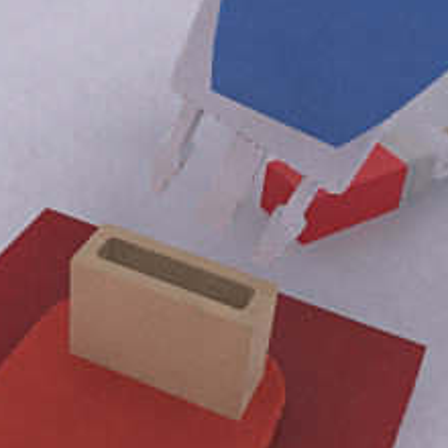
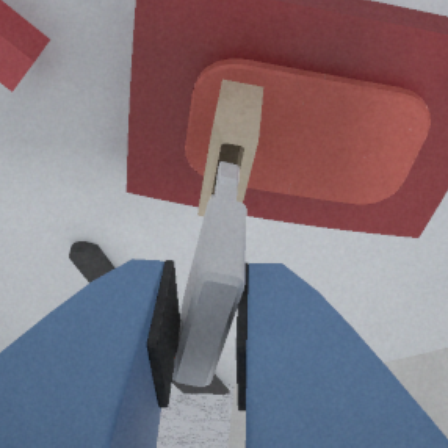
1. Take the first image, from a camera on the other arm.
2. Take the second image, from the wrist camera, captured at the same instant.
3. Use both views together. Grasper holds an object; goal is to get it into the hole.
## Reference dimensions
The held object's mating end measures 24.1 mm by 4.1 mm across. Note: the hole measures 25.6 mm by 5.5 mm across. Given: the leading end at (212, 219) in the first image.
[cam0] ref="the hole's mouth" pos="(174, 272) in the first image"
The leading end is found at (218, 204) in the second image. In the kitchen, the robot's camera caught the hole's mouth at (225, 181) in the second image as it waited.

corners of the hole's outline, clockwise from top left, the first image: (110, 235), (257, 289), (243, 311), (93, 255)
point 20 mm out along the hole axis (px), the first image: (184, 167)
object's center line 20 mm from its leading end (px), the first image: (262, 124)
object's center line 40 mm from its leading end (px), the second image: (204, 334)
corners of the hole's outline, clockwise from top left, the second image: (221, 142), (245, 146), (229, 215), (208, 211)
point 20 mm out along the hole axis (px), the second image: (215, 246)
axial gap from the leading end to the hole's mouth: 11.7 mm
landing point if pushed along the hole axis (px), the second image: (224, 167)
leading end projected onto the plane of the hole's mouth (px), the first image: (205, 279)
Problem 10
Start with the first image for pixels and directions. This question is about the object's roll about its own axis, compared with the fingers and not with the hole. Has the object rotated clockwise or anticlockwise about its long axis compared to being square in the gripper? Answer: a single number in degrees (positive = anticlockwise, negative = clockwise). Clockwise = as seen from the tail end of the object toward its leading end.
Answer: -14
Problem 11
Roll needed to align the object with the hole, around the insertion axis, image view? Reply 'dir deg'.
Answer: ccw 3
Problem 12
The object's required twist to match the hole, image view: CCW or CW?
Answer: CCW
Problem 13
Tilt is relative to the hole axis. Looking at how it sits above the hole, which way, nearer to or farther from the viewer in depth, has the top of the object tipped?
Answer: Toward the viewer
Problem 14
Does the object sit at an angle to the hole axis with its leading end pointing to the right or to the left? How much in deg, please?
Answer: left, 15°
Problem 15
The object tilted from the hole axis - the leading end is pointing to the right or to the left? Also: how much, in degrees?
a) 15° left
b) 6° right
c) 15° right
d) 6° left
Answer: a
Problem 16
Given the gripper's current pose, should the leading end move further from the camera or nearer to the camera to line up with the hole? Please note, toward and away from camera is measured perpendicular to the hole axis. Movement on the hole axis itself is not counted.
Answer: further
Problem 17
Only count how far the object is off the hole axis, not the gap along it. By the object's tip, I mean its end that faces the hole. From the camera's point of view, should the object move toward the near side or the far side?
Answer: Toward the far side.
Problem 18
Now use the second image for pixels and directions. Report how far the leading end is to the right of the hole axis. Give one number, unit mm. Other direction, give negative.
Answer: -0.8
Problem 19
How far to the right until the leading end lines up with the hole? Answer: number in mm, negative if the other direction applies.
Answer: +0.8
